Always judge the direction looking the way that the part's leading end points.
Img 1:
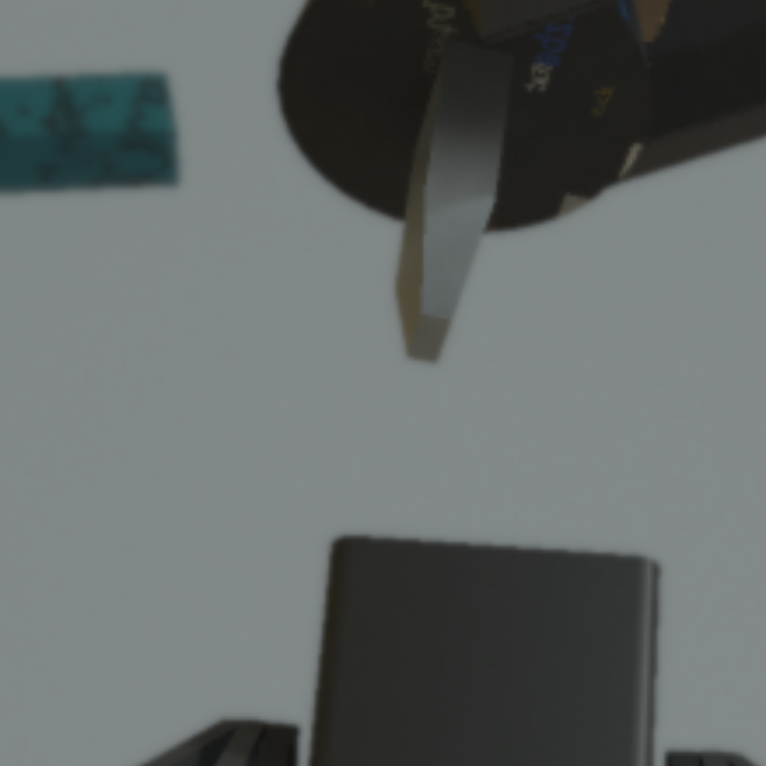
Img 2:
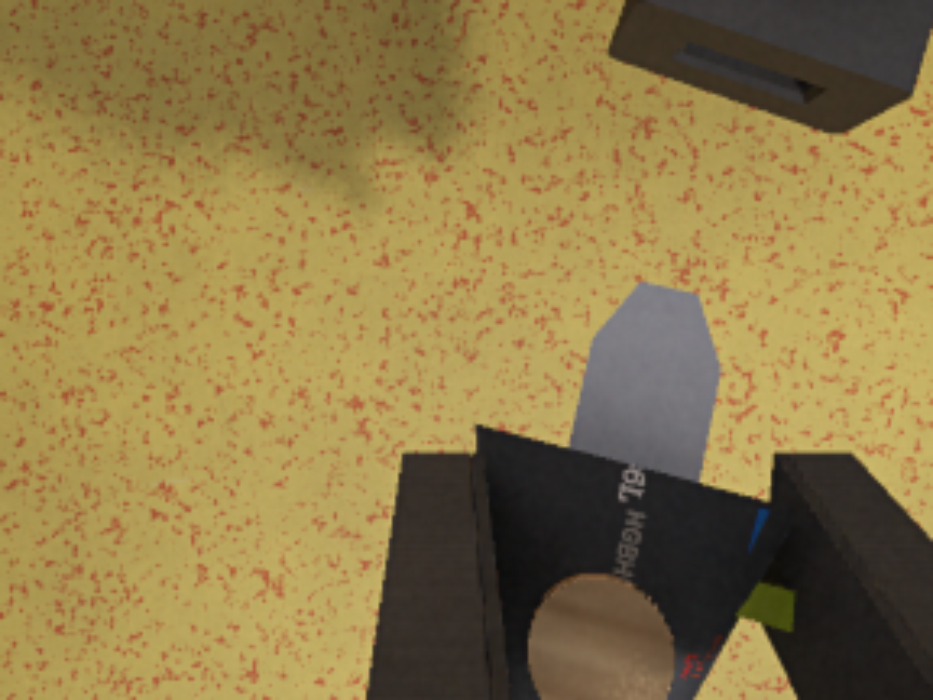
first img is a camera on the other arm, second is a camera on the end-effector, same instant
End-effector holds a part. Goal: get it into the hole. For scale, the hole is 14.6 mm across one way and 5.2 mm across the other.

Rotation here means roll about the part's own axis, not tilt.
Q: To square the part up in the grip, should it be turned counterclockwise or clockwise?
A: Clockwise
